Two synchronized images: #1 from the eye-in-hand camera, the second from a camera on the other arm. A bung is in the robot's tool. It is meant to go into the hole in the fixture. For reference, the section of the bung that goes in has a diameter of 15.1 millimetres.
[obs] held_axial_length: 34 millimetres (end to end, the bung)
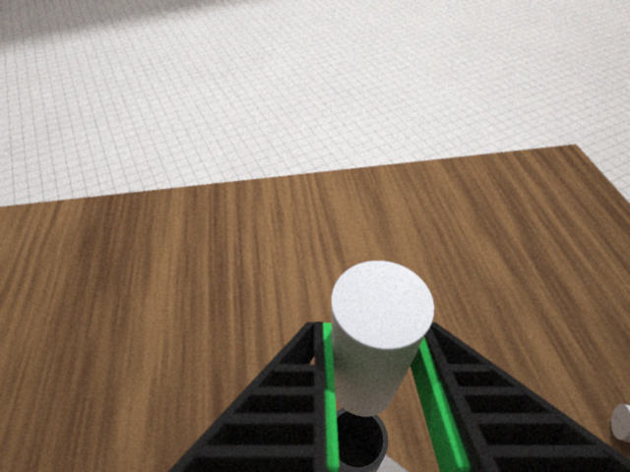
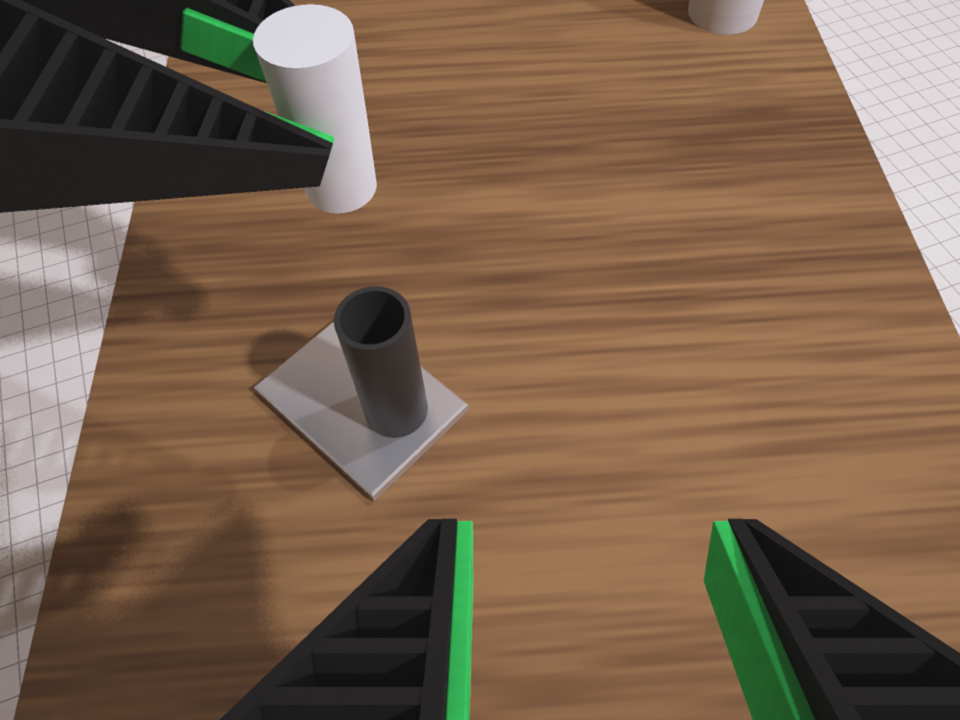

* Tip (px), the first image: (363, 383)
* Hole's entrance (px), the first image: (356, 437)
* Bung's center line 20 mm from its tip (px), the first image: (373, 341)
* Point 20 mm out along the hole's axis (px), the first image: (362, 416)
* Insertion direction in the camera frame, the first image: [0.00, 0.64, 0.77]
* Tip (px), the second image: (341, 186)
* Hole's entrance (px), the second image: (372, 317)
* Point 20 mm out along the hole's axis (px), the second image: (358, 265)
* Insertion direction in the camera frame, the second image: [0.02, 0.52, 0.85]
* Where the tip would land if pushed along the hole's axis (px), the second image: (373, 311)
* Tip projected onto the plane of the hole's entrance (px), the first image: (350, 437)
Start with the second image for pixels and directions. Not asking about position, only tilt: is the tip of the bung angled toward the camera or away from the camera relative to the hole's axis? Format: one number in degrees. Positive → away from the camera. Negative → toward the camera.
0
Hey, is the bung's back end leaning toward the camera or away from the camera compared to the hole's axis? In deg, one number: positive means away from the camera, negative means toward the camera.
0
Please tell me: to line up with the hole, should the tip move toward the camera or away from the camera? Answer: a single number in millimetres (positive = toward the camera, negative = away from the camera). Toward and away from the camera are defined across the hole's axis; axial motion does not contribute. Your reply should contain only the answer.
1.6
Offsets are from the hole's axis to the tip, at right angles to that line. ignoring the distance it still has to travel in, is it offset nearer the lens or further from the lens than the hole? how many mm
further from the lens, 1.6 mm
